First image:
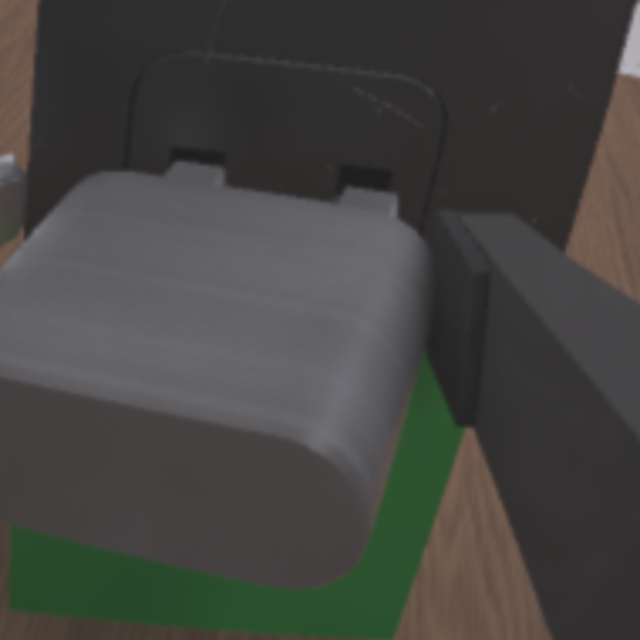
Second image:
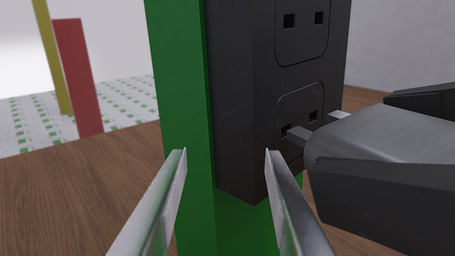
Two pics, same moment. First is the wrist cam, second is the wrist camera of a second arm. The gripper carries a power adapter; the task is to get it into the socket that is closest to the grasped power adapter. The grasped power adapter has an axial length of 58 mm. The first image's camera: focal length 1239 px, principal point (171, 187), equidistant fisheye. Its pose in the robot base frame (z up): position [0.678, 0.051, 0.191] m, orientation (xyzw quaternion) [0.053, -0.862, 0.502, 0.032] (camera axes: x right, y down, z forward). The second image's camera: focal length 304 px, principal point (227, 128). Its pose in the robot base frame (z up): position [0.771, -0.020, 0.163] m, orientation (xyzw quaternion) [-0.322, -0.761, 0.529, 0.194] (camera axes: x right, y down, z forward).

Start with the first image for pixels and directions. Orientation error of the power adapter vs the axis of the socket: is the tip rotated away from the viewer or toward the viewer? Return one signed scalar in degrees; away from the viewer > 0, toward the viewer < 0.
+5
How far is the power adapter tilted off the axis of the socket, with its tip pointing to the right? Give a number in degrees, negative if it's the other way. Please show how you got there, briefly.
Tip at (284, 190)
50 mm back along its center line: (150, 427)
If it were straight, that would be at (315, 461)
The difference has a component of 160.4 px to the left
At about 10.94 px/mm, that's 160.4 / 10.94 = 14.7 mm
Its rear end leans asin(14.7 / 50) = 17° that way, so its tip points to the right
Answer: +17
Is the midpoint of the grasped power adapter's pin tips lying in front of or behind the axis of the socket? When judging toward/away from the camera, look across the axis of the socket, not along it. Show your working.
The first image: tip at (284, 190), socket at (280, 176)
The second image: tip at (312, 123), socket at (300, 123)
Let g be the gap along the axis, d the offset away from the first image's camera, and s the offset to the right in the first image
s ≈ 0.4 mm
In the first image it looks 1.8 mm out along the axis: 0.49 g + 0.87 d = 1.8
In the second image it looks 4.6 mm out along the axis: 0.88 g + 0.29 d + 0.37 s = 4.6
Solving: g = 5.4 mm, d = -1.0 mm
Answer: in front
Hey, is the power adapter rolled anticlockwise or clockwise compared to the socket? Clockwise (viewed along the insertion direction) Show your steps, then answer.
Across its tip, its midline runs from (177, 173) to (396, 207)
Matched to the socket, that would run from (178, 162) to (394, 218)
So it's rolled about 6° anticlockwise
Answer: anticlockwise
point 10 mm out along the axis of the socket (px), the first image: (285, 216)
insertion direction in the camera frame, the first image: [0.02, -0.49, 0.87]
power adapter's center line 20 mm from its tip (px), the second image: (350, 139)
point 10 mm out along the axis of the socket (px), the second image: (321, 128)
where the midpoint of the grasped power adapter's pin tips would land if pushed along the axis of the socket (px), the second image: (300, 121)
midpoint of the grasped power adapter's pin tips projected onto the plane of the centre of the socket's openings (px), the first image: (282, 168)
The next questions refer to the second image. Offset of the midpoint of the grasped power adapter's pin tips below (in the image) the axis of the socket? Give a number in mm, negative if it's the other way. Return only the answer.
-1.0
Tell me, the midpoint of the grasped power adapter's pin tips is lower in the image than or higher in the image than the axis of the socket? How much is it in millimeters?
higher, 1.0 mm
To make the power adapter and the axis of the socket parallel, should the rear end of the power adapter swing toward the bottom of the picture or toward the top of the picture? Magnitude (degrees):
up, 7 deg
